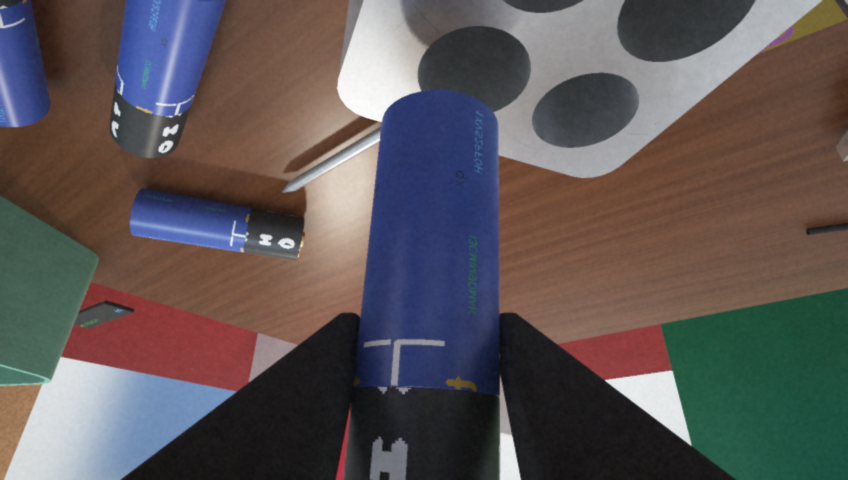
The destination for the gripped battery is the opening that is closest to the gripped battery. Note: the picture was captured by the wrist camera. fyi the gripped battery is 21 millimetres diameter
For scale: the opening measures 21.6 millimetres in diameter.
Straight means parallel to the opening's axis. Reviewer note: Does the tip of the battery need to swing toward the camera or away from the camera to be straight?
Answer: The tip needs to swing 7.4° away from the camera.
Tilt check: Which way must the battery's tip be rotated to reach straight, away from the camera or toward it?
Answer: The tip must be rotated 7.4° away from the camera.
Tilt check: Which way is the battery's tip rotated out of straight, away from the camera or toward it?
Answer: The tip is rotated 7.4° toward the camera.
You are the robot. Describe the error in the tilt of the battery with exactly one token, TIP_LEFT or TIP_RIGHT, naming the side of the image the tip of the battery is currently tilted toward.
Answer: TIP_RIGHT
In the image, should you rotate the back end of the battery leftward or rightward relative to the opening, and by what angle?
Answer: Rightward, 3.6°
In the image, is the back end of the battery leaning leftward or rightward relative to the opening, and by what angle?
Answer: Leftward, 3.6°
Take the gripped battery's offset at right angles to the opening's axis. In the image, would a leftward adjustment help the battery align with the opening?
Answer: No
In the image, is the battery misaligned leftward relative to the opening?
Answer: Yes
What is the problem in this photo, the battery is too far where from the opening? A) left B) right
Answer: A
